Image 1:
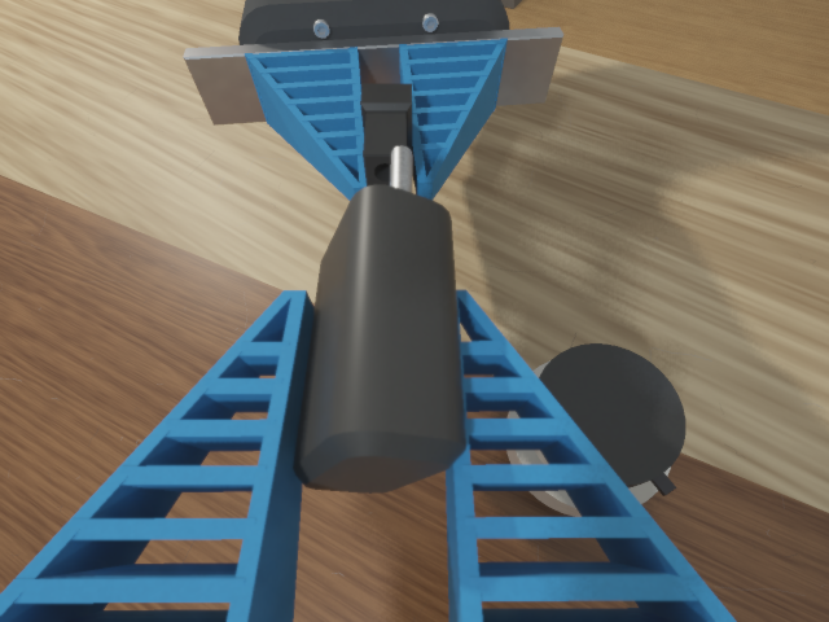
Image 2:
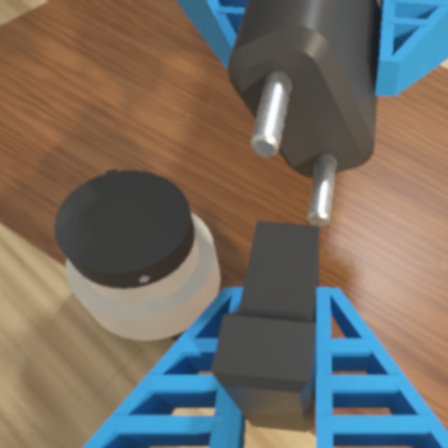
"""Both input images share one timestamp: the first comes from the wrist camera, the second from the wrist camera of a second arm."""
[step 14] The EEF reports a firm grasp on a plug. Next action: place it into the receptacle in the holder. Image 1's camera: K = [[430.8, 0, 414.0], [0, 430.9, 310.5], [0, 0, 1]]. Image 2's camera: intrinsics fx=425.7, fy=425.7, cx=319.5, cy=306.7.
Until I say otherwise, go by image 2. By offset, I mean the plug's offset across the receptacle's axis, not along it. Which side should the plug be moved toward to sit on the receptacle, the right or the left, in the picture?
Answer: right
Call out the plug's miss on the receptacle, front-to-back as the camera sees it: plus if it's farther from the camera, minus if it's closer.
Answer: -12.9 mm
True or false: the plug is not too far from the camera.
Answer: True
